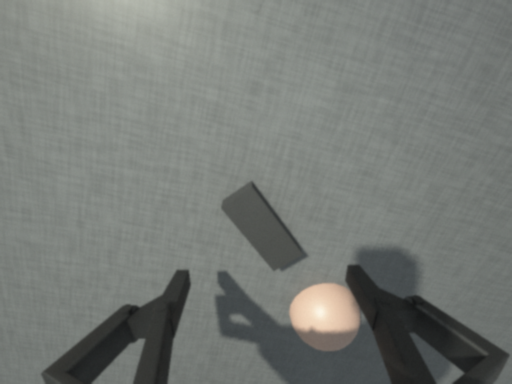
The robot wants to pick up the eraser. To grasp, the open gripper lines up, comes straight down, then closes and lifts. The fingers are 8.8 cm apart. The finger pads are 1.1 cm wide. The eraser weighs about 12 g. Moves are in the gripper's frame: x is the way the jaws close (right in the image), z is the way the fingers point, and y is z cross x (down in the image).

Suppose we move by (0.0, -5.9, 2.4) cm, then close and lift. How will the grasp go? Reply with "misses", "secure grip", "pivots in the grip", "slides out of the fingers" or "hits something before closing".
misses

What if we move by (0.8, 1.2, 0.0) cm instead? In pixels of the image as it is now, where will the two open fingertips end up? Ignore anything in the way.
(206, 294) and (356, 289)

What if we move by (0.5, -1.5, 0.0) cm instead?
(196, 254) and (358, 250)

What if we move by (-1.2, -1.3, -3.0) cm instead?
(140, 302) and (348, 295)

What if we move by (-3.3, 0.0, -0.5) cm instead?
(125, 286) and (289, 281)

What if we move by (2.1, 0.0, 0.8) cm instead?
(228, 267) and (375, 263)

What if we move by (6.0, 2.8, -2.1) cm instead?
(302, 344) and (465, 338)

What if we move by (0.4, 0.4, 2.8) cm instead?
(206, 253) and (335, 250)
